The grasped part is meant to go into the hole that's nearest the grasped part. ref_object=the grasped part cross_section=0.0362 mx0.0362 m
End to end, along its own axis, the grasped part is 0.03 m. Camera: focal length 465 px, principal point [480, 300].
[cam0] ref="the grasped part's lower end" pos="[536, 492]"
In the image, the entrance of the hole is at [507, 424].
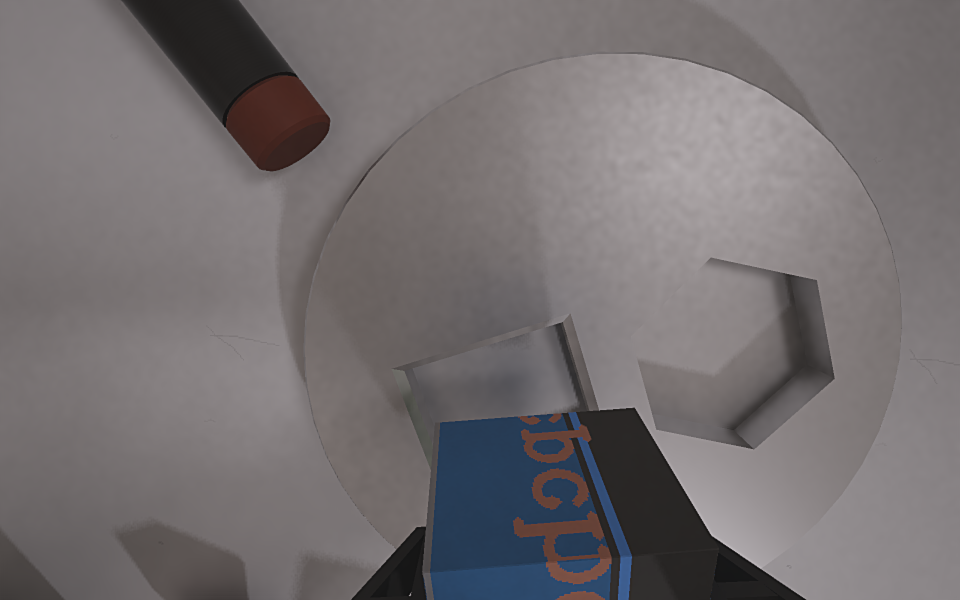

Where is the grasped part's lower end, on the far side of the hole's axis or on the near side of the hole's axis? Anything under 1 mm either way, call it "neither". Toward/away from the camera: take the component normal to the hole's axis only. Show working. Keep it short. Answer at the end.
Leading end at [536, 492], hole at [507, 424]
Gap along the axis ≈ 18.5 mm
Pushed straight in, it lands at [528, 443]
Its miss has a component of 22.1 px to the far side
Scale that way ≈ 3.94 px/mm
Offset = 22.1 / 3.94 = 5.6 mm
=> far side
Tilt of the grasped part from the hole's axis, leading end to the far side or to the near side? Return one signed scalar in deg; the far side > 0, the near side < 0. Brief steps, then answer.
If it were straight, the grasped part would be seen about 35° from end-on
It's seen about 45° from end-on
Its rear end leans 45 - 35 = 10° to the far side, so its leading end points to the near side
=> -10
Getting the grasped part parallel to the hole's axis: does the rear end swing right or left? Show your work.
Leading end at [536, 492]
20 mm back along its center line: [556, 589]
If it were straight, that would be at [550, 573]
The difference has a component of 4.0 px right
At about 6.52 px/mm, that's 4.0 / 6.52 = 0.6 mm
Its rear end leans asin(0.6 / 20) = 2° that way, so its leading end points left
=> left
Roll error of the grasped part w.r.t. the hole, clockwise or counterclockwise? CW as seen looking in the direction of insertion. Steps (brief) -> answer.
Across its leading end, its midline runs from [444, 499] to [629, 485]
Matched to the hole, that would run from [449, 517] to [627, 467]
So it's rolled about 14° clockwise
=> clockwise
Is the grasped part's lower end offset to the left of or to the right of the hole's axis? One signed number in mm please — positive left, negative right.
-4.2
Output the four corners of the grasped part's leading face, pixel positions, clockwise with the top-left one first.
[435, 422], [634, 407], [624, 552], [452, 566]
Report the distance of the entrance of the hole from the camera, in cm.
11.2 cm
